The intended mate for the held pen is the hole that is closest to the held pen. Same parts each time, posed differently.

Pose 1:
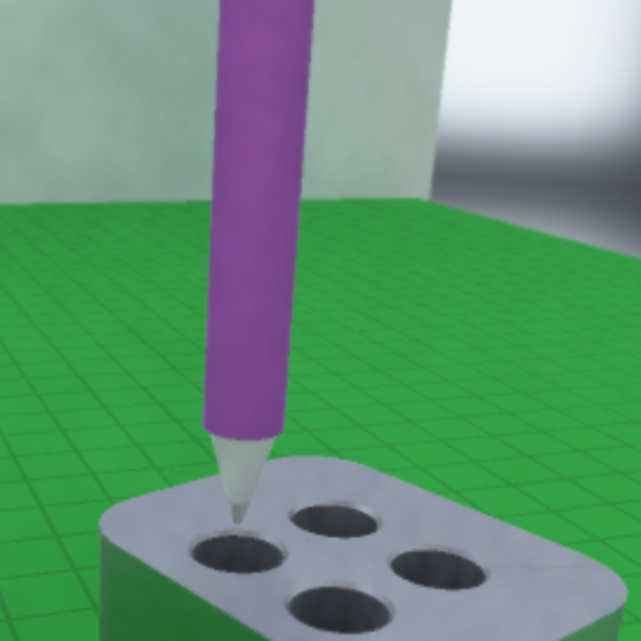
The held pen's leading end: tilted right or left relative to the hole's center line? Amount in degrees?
right, 0.1°

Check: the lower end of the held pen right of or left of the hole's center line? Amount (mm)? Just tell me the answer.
0 mm
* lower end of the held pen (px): [237, 522]
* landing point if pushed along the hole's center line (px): [237, 535]

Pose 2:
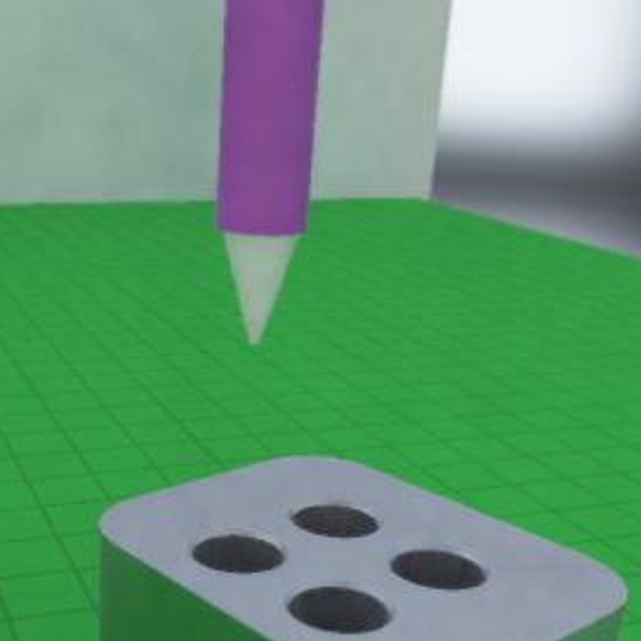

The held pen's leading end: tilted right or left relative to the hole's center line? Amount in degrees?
0.0°

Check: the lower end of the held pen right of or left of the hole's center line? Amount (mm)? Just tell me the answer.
0 mm
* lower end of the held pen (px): [254, 343]
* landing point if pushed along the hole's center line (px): [241, 551]
